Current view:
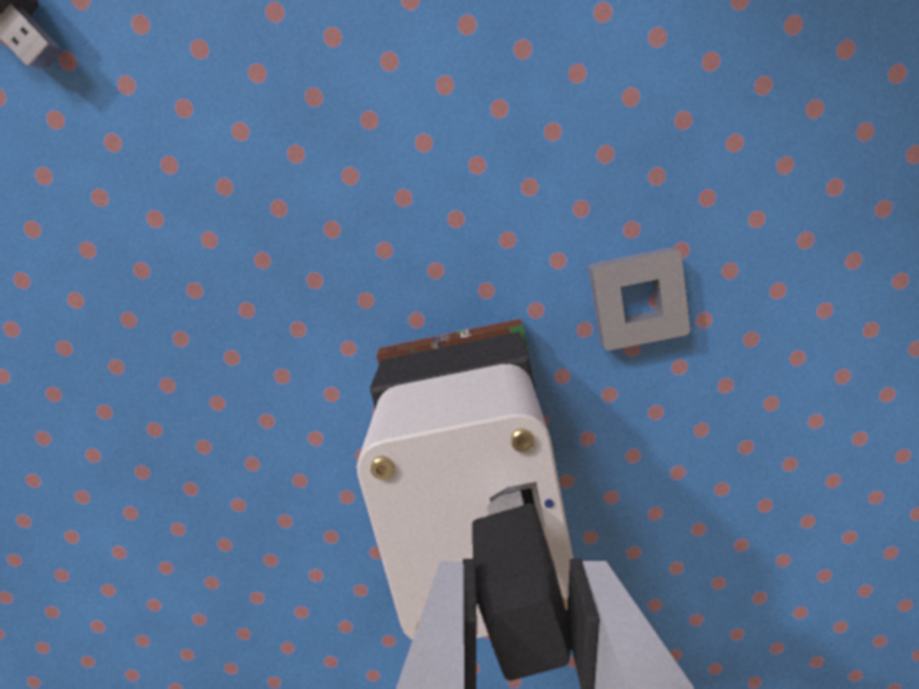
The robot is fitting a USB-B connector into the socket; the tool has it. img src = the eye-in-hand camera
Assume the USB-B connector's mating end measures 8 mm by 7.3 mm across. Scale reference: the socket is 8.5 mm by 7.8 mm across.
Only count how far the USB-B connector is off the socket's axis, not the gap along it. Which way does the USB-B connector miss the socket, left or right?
left
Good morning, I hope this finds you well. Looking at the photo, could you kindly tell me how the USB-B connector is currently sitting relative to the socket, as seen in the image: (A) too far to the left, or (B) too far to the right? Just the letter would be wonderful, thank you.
A
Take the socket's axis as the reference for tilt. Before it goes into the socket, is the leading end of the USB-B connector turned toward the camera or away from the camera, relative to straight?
away
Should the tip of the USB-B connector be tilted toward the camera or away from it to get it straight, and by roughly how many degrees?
Toward the camera, 4°
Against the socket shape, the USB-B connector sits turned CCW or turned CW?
CCW
